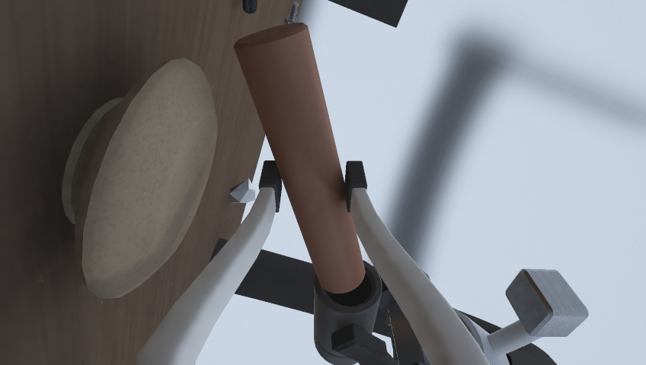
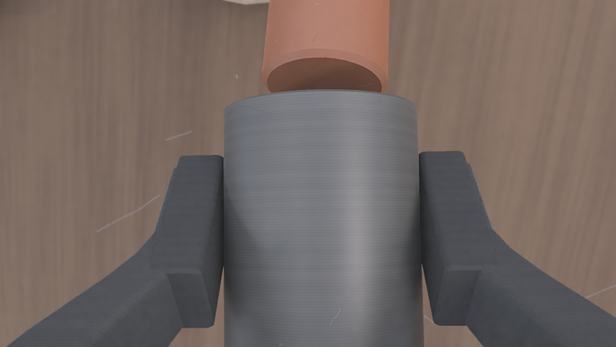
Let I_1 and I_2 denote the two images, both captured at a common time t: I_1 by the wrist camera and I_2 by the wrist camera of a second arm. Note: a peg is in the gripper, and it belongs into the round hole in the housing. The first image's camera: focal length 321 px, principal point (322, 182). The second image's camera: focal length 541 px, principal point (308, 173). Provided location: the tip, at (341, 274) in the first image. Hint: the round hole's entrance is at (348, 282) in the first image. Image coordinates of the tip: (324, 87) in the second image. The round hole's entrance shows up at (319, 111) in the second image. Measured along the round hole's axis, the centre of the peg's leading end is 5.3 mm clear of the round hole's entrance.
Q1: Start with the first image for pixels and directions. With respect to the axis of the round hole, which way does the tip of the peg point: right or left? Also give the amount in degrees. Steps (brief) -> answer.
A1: Tip at (341, 274)
50 mm back along its center line: (319, 199)
If it were straight, that would be at (348, 202)
The difference has a component of 29.5 px left
At about 2.33 px/mm, that's 29.5 / 2.33 = 12.7 mm
Its back end leans asin(12.7 / 50) = 15° that way, so its tip points right
Final answer: right, 15 degrees
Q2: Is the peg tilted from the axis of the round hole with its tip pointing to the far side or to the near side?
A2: near side
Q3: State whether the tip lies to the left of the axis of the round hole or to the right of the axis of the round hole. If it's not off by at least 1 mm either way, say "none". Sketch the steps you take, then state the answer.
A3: Tip at (341, 274), round hole at (348, 282)
Gap along the axis ≈ 5.3 mm
Pushed straight in, it lands at (341, 280)
Its miss has a component of 6.9 px left
Scale that way ≈ 1.9 px/mm
Offset = 6.9 / 1.9 = 3.6 mm
Final answer: left
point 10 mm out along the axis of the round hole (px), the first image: (349, 270)
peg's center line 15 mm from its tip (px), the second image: (328, 21)
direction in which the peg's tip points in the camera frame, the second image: [-0.07, 0.95, -0.32]
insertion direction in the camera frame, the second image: [0.01, 1.00, -0.08]
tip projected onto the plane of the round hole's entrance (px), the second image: (324, 114)
